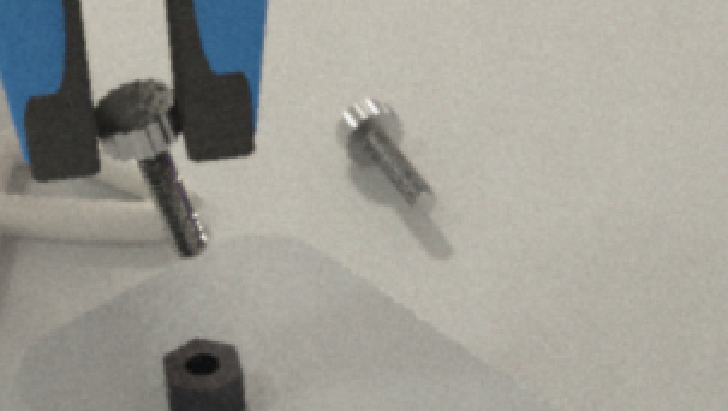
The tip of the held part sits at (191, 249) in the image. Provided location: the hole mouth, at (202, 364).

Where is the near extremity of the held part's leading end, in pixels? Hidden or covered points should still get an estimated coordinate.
(192, 260)
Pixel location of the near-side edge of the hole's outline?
(203, 376)
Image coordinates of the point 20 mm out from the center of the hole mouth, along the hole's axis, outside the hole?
(190, 231)
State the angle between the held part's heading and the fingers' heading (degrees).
14
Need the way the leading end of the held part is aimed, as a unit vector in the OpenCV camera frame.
[0.22, 0.69, 0.68]
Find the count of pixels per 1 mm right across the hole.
8.4
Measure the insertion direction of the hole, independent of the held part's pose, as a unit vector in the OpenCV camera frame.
[-0.01, 0.75, 0.66]
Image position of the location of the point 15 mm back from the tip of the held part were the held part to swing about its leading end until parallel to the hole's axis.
(181, 142)
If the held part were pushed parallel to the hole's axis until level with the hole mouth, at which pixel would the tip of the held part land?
(200, 353)
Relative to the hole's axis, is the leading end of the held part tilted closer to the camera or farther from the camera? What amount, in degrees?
1° farther
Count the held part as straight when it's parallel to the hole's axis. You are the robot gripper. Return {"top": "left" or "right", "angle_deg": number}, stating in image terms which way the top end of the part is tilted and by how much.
{"top": "left", "angle_deg": 14}
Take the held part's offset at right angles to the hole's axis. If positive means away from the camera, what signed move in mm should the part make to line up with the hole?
-2 mm
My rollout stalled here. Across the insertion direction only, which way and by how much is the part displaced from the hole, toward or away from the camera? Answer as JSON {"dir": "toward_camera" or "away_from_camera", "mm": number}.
{"dir": "away_from_camera", "mm": 2}
